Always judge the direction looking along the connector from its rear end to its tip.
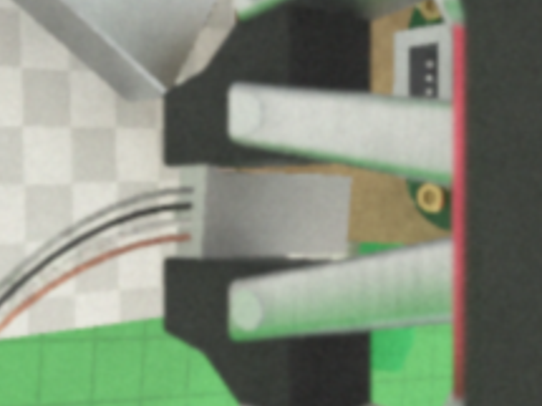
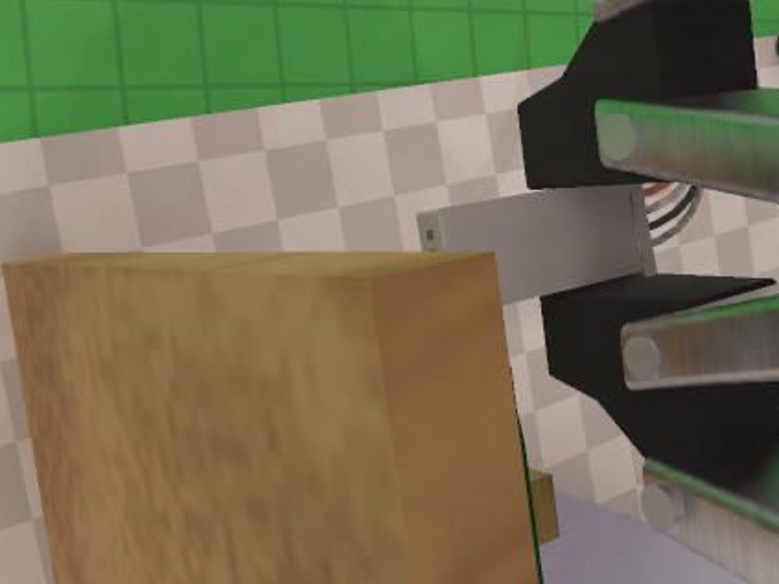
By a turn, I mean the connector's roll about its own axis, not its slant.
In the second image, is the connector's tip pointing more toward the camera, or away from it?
toward

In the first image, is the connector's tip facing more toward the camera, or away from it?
away

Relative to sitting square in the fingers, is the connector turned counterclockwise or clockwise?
clockwise

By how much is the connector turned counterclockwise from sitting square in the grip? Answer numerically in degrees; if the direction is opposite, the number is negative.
-5
